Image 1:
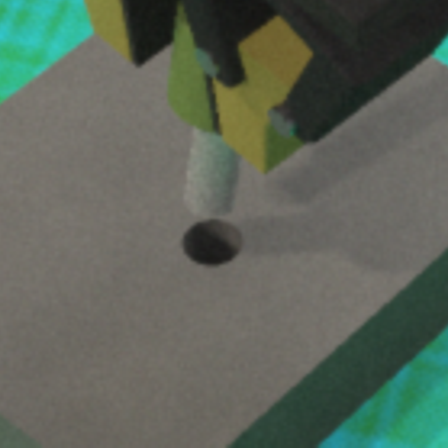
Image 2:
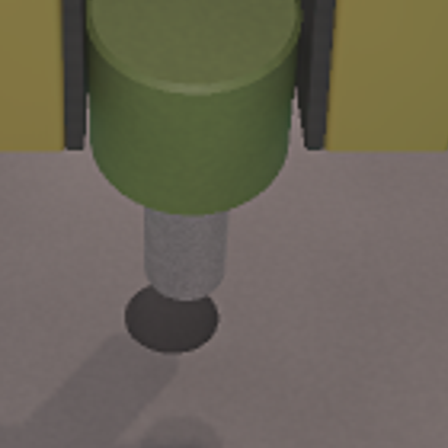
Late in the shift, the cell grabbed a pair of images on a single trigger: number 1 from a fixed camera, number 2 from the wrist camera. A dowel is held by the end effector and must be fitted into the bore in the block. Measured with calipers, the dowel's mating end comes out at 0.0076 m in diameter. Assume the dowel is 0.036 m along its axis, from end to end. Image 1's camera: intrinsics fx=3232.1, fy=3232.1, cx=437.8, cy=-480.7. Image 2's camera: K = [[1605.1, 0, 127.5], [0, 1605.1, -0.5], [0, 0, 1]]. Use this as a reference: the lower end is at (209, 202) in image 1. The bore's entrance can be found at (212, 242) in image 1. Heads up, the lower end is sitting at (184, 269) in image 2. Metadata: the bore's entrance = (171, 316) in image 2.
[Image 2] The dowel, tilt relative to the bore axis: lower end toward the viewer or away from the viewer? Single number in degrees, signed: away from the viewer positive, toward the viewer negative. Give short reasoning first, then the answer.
If it were straight, the dowel would be seen about 43° from end-on
It's seen about 34° from end-on
Its tail end leans 43 - 34 = 9° toward the viewer, so its lower end points away from the viewer
Answer: 9

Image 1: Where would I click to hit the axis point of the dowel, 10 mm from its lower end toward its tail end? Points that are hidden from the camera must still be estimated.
(216, 150)

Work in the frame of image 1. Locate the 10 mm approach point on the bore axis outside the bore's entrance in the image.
(211, 195)

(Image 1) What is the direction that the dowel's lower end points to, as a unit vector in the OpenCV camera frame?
[-0.14, 0.87, 0.48]

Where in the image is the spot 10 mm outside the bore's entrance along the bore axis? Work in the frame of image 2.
(173, 243)

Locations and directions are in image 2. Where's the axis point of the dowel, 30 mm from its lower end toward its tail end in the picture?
(191, 55)

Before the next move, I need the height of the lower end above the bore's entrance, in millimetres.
7.2 mm

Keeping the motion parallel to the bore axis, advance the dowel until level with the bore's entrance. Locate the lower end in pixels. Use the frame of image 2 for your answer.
(183, 320)

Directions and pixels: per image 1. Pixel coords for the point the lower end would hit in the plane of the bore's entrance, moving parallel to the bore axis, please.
(210, 236)
